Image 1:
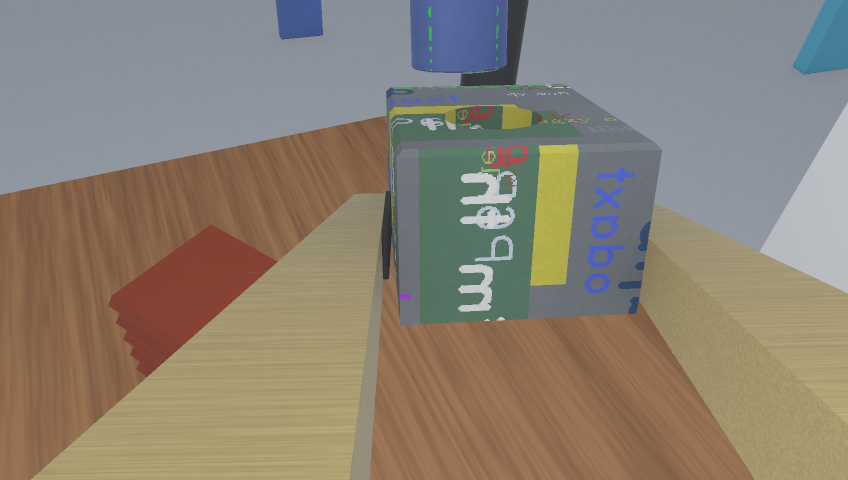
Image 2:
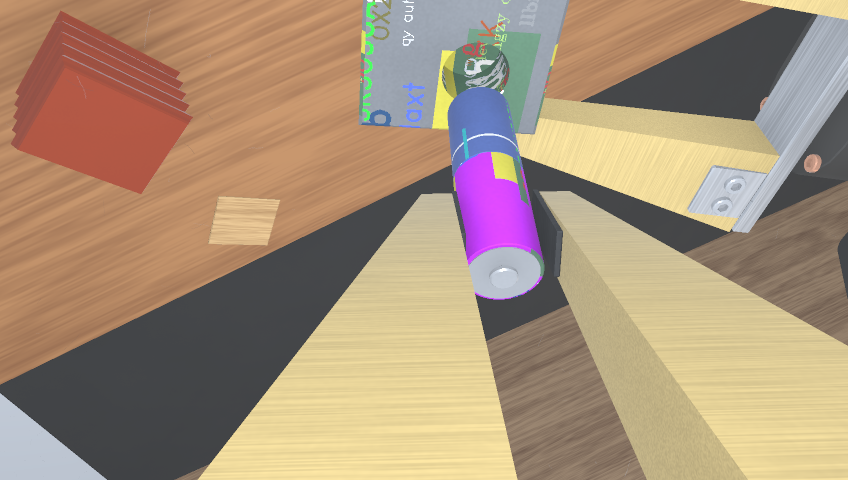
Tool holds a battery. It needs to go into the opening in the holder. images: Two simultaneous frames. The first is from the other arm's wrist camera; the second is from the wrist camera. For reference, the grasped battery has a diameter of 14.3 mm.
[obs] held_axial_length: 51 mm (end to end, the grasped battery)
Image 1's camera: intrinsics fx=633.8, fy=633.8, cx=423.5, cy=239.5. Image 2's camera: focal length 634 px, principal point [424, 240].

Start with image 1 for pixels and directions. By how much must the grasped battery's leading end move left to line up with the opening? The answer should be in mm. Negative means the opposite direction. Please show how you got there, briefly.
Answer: Tip at [458, 67], opening at [492, 116]
Gap along the axis ≈ 7.8 mm
Pushed straight in, it lands at [457, 118]
Its miss has a component of 34.5 px left
Scale that way ≈ 6.36 px/mm
Offset = 34.5 / 6.36 = 5.4 mm
Final answer: -5.4
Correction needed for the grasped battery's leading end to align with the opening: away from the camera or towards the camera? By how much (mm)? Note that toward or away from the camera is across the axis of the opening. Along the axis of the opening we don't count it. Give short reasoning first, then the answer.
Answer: Image 1: tip at [458, 67], opening at [492, 116]
Image 2: tip at [478, 113], opening at [475, 74]
Let g be the gap along the axis, d the offset away from image 1's camera, and s the offset to the right in image 1
s ≈ -5.4 mm
In image 1 it looks 7.2 mm out along the axis: 0.97 g + 0.23 d + 0.01 s = 7.2
In image 2 it looks -1.3 mm across the axis (right is positive): -0.87 d + 0.5 s = -1.3
Solving: g = 7.9 mm, d = -1.6 mm
Final answer: Away, 1.6 mm
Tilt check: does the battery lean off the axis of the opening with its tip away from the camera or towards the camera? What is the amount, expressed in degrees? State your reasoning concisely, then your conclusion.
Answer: If it were straight, the battery would be seen about 81° from end-on
It's seen about 82° from end-on
Its tail end leans 82 - 81 = 1° away from the camera, so its tip points towards the camera
Final answer: Towards, 1°
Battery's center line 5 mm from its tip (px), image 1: [458, 33]
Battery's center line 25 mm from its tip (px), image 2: [489, 182]
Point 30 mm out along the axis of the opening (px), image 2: [492, 149]
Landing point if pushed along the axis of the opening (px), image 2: [474, 95]
